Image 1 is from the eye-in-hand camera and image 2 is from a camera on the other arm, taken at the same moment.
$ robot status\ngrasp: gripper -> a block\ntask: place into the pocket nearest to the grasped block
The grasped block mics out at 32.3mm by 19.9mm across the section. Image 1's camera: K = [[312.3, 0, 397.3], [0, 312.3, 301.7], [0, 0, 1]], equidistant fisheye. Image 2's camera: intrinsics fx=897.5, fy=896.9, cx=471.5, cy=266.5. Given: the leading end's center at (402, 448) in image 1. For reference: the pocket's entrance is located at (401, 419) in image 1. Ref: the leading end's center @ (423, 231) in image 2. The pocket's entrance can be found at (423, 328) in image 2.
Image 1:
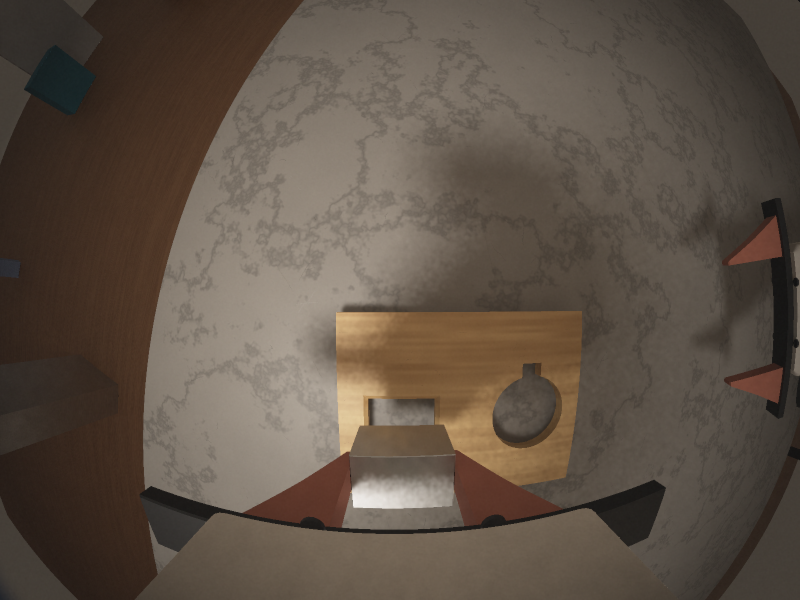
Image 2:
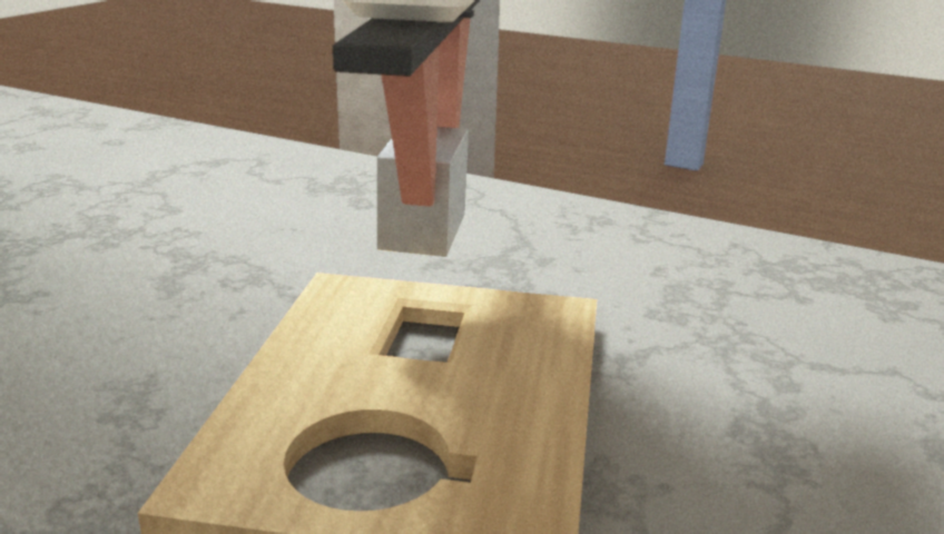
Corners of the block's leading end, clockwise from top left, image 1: (359, 425), (443, 424), (442, 468), (362, 469)
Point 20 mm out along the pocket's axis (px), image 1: (401, 435)
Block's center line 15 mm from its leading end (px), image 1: (402, 465)
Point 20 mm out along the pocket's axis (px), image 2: (423, 270)
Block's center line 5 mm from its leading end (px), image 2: (423, 216)
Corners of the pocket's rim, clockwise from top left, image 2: (402, 301), (465, 307), (446, 358), (377, 351)
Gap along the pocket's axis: 3.26 cm
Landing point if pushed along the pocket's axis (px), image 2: (423, 328)
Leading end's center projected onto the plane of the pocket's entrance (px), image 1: (401, 420)
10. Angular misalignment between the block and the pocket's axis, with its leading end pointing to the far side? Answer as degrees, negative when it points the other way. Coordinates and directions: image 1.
1.2
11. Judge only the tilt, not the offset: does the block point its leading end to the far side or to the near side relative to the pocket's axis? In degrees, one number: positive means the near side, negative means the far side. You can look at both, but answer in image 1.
-1.2
